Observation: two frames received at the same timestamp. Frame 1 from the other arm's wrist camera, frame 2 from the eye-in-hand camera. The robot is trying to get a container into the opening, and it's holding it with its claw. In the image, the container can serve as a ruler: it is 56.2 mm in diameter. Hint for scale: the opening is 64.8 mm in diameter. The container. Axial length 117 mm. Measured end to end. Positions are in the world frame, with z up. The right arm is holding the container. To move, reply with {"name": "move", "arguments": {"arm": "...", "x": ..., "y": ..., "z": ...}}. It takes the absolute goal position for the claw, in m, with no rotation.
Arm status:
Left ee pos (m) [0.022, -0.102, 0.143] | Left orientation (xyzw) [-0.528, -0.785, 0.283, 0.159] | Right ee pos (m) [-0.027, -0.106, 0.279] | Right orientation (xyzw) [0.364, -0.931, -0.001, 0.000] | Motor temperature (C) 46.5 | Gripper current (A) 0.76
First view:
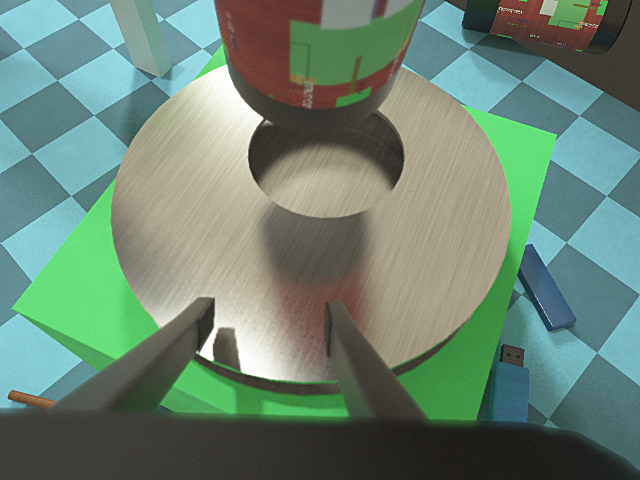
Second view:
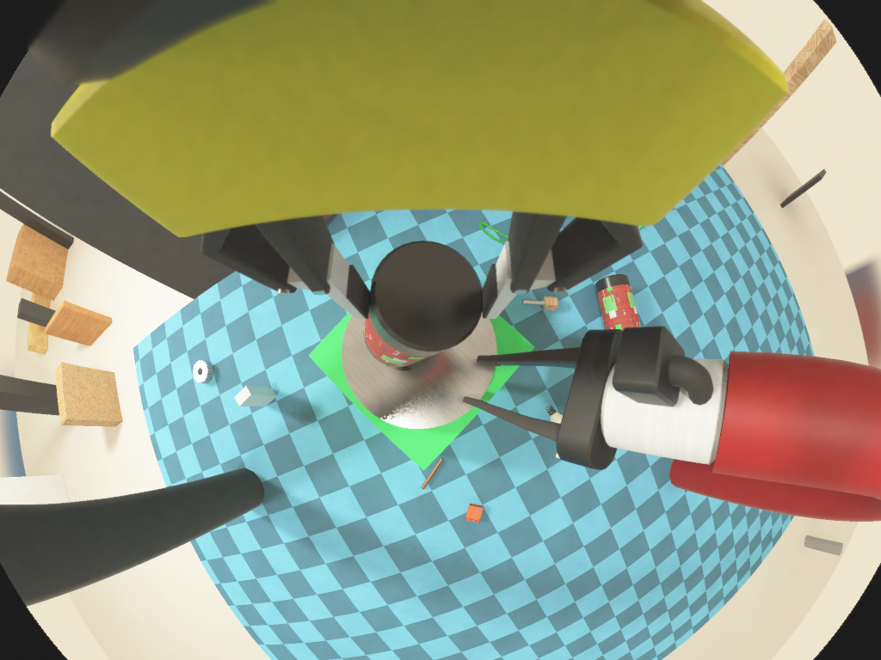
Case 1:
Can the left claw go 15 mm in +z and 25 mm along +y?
{"name": "move", "arguments": {"arm": "left", "x": 0.022, "y": -0.077, "z": 0.158}}

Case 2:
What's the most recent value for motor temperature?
46.5 C
